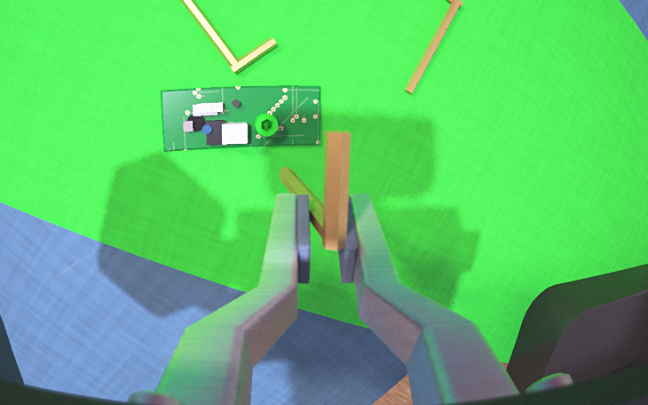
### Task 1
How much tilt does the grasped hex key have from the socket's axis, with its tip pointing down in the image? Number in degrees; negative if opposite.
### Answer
0.0

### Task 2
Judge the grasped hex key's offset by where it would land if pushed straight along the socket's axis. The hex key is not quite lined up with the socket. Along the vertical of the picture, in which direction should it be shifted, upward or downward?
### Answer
Upward

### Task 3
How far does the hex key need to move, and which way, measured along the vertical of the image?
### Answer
11.3 mm toward the top

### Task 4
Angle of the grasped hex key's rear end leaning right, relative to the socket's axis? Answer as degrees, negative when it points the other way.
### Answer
0.0

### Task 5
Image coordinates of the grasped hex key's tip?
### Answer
[285, 173]

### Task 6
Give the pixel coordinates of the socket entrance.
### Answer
[266, 125]

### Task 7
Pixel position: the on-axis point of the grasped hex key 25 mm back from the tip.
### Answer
[302, 194]

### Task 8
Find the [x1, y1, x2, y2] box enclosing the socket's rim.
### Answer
[261, 119, 272, 131]

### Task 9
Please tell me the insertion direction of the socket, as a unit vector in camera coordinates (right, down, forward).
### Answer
[-0.19, -0.34, 0.92]

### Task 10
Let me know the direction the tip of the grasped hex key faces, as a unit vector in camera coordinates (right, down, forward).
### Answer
[-0.19, -0.34, 0.92]

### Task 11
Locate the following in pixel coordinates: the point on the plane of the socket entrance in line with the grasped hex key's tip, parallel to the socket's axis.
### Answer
[269, 153]

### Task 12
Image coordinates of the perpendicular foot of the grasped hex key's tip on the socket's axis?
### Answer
[283, 137]
